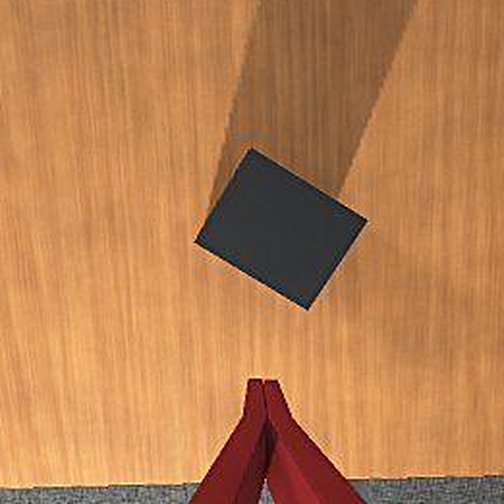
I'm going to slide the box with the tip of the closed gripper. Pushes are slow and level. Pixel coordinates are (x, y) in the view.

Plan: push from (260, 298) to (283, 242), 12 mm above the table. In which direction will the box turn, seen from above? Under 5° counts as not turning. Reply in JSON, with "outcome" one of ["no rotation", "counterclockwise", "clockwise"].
{"outcome": "counterclockwise"}
